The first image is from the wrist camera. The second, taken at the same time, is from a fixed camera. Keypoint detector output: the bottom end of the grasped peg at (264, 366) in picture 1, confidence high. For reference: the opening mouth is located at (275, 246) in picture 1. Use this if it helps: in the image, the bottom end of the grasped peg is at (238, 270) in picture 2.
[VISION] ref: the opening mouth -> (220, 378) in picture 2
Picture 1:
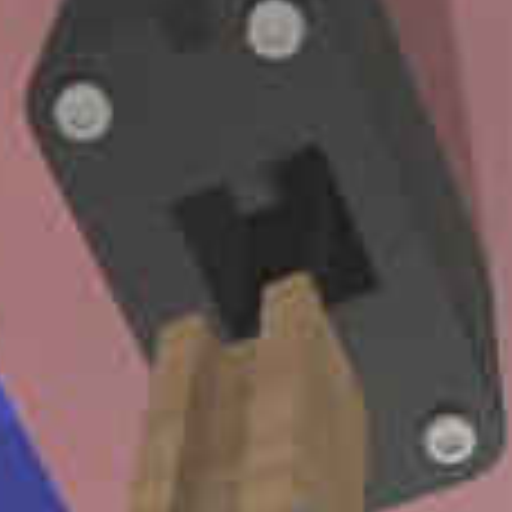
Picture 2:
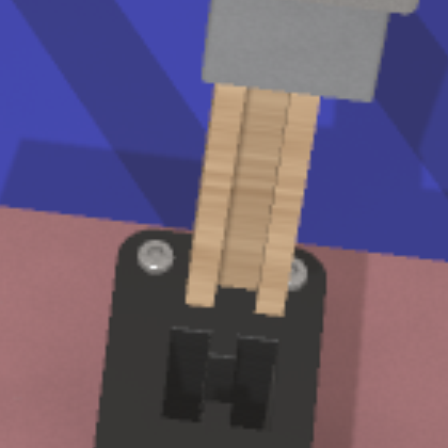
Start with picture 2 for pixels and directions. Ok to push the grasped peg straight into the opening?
Yes. It's lined up and straight, so guide it straight in.
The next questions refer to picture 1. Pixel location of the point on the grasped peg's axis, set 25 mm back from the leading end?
(250, 504)
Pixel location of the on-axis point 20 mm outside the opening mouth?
(267, 333)
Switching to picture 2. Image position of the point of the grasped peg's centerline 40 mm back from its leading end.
(265, 94)
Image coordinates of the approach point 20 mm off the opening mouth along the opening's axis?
(233, 298)
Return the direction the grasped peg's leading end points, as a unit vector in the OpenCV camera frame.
[-0.02, 0.62, 0.79]
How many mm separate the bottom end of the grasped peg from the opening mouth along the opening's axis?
27 mm
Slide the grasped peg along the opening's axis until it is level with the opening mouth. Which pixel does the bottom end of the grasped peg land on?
(221, 379)
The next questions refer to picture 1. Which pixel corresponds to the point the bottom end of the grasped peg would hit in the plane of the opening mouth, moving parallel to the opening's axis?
(276, 246)
